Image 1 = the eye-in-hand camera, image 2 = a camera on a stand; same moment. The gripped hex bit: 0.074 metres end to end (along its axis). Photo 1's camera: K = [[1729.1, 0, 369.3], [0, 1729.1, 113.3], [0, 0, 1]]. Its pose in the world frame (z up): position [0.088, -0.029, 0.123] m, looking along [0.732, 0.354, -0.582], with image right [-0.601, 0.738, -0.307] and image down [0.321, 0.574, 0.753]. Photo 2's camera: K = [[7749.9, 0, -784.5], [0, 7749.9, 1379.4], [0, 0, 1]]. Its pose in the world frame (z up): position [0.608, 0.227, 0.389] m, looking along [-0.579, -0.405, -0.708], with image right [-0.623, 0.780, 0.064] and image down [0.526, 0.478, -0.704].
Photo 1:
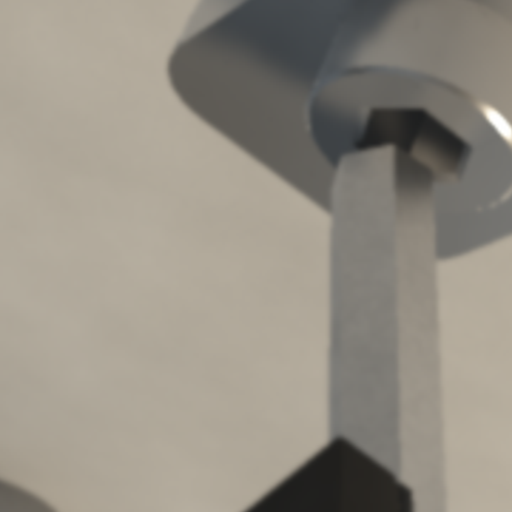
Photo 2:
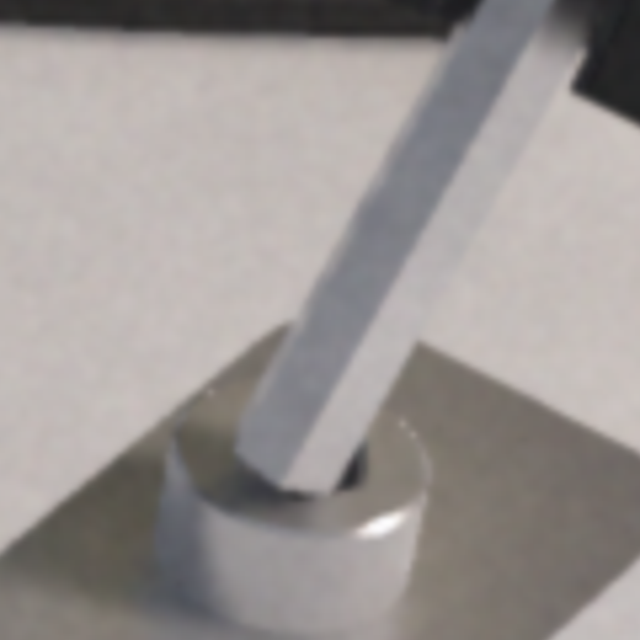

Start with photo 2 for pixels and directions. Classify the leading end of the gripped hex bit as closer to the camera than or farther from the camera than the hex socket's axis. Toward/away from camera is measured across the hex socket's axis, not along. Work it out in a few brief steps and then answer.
Photo 2: tip at (280, 464), hex socket at (301, 453)
Photo 1: tip at (381, 175), hex socket at (411, 145)
Let g be the gap along the axis, d the offset away from photo 2's camera, and s the offset to the right in photo 2
s ≈ -1.4 mm
In photo 2 it looks -1.1 mm out along the axis: 0.8 g + 0.6 d = -1.1
In photo 1 it looks 3.2 mm out along the axis: 0.82 g - 0.57 d + 0.02 s = 3.2
Solving: g = 1.4 mm, d = -3.7 mm
So: Closer

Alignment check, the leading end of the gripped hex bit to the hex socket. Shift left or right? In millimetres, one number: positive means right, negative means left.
1.4

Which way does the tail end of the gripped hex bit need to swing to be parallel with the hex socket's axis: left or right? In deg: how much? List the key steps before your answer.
Tip at (280, 464)
30 mm back along its center line: (469, 124)
If it were straight, that would be at (348, 128)
The difference has a component of 118.2 px right
At about 14.27 px/mm, that's 118.2 / 14.27 = 8.3 mm
Its tail end leans asin(8.3 / 30) = 16° that way, so its tip points left
So: Left, 16°

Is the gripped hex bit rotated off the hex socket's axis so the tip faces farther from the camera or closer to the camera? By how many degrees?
Closer, 11°
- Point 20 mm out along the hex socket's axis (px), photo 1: (335, 344)
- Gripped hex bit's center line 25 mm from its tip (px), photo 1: (385, 421)
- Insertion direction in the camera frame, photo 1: [0.31, -0.75, 0.58]
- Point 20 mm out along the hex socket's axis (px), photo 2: (347, 233)
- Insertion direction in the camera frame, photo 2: [-0.06, 0.70, 0.71]
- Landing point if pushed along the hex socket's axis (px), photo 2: (277, 479)
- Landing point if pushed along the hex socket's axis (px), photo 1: (386, 162)
